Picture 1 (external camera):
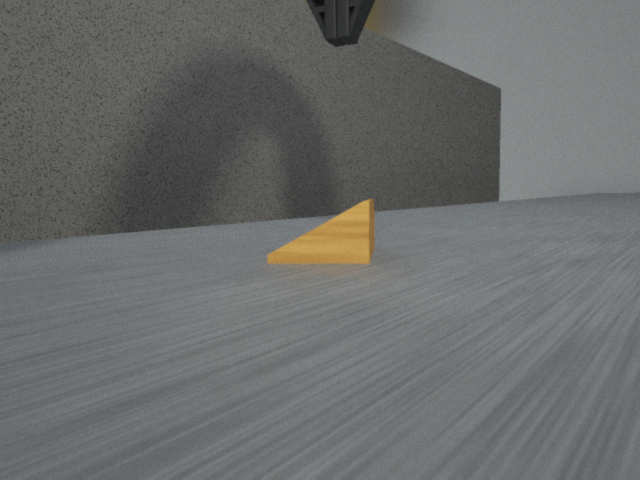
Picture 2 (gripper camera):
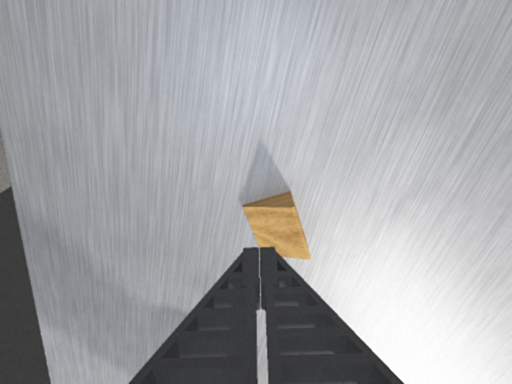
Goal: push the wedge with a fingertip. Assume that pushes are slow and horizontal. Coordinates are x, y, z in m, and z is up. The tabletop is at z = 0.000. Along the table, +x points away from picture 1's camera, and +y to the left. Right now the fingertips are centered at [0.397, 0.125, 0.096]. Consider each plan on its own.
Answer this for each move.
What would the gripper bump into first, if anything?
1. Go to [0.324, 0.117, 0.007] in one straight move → The wedge
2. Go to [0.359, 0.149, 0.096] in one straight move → Nothing
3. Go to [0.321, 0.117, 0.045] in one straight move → Nothing
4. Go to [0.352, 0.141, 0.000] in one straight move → The wedge
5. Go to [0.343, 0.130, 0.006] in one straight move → The wedge
